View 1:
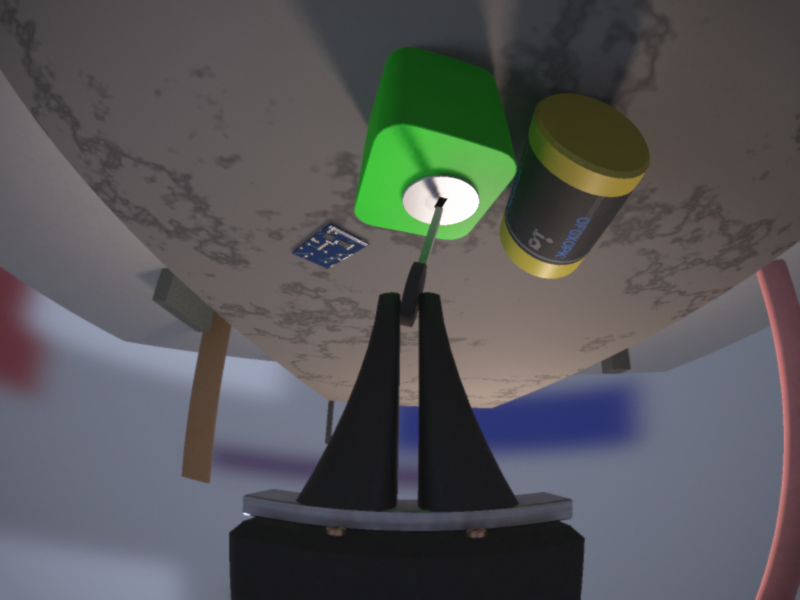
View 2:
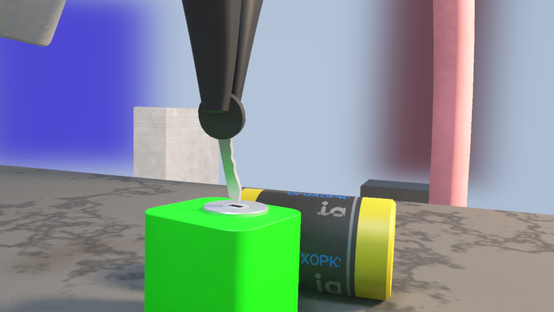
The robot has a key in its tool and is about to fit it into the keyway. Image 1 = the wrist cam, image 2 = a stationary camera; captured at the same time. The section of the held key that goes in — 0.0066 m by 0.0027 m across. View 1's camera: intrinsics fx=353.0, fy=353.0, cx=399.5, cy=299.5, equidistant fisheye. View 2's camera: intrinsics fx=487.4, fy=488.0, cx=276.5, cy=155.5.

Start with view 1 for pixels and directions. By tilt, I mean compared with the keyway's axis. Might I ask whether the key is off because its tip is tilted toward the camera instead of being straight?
No

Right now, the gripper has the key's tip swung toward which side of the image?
Right

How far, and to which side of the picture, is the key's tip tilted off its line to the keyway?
12° to the right

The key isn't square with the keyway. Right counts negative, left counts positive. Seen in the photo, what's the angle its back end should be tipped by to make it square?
-12°

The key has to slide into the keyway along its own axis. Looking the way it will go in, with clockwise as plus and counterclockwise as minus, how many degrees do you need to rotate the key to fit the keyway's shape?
+17°

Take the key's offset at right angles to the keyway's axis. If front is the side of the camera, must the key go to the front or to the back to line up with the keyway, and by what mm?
To the front, 0.9 mm.

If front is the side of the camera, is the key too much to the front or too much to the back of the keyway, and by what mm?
Too much to the back, 0.9 mm.

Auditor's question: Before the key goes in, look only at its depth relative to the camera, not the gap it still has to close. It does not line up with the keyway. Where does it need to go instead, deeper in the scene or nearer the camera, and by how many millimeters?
Nearer the camera, 0.9 mm
